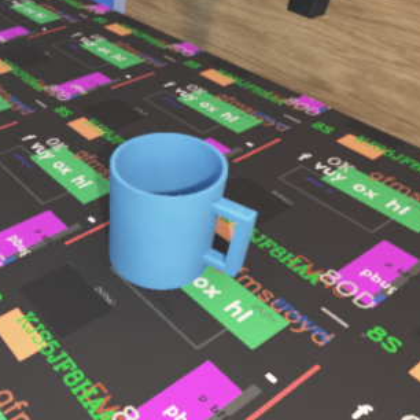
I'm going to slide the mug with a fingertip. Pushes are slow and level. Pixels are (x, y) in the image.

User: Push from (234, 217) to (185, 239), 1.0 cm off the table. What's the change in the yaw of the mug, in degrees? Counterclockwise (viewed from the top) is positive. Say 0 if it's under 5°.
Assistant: 0
